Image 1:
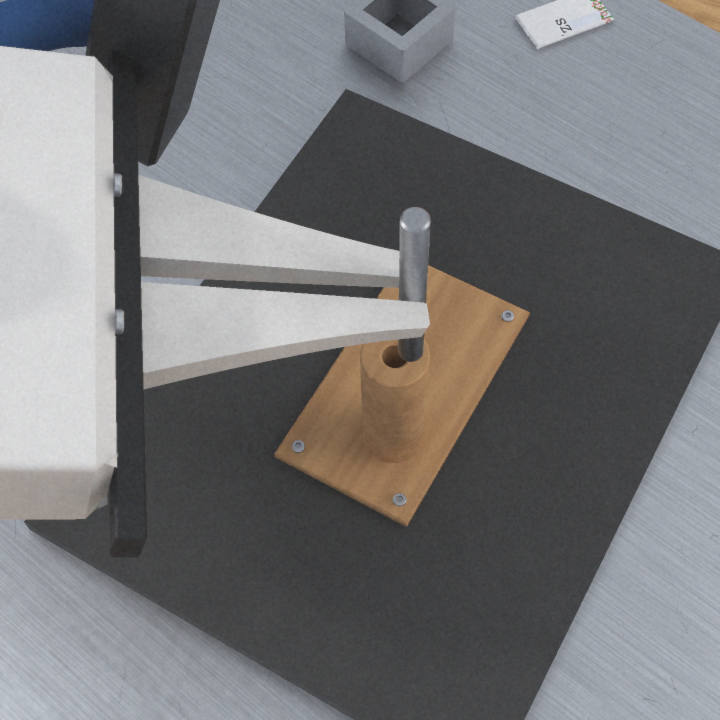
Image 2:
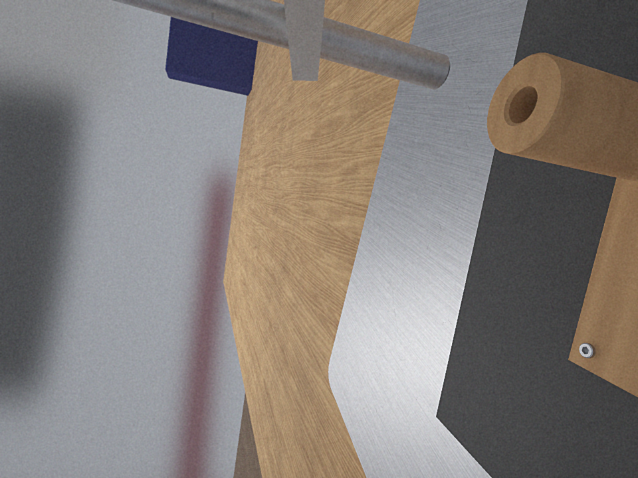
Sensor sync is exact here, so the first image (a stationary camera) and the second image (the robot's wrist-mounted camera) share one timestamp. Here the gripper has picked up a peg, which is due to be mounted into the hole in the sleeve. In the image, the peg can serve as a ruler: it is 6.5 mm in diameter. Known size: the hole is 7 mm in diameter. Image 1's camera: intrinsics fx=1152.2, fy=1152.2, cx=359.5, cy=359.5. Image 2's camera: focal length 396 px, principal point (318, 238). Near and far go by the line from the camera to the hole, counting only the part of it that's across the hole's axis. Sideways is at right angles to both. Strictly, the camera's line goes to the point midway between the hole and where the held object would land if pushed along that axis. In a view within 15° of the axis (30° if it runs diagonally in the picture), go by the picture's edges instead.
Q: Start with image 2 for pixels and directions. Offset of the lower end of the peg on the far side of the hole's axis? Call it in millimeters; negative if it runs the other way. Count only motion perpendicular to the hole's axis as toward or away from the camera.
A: 7
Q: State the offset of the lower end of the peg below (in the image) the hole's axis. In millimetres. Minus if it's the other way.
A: -2
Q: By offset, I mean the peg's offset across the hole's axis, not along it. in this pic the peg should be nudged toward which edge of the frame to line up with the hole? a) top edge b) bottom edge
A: b
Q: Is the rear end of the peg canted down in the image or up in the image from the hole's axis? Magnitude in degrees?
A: 1° up
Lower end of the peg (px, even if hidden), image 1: (410, 351)
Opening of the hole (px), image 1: (394, 355)
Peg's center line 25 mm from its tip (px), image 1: (412, 301)
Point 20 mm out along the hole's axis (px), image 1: (395, 317)
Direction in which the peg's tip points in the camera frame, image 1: [0.02, 0.46, 0.89]
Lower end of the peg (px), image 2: (441, 73)
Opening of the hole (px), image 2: (519, 104)
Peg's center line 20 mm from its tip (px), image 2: (347, 45)
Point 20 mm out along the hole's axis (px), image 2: (430, 80)
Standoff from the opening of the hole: 14 mm
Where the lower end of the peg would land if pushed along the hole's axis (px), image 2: (500, 89)
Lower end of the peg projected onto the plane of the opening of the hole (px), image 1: (409, 377)
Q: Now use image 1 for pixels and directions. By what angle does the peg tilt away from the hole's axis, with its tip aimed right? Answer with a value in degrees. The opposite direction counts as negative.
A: 0
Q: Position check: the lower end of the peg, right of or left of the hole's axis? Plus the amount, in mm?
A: 4 mm right
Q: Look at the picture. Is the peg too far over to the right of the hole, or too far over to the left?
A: right
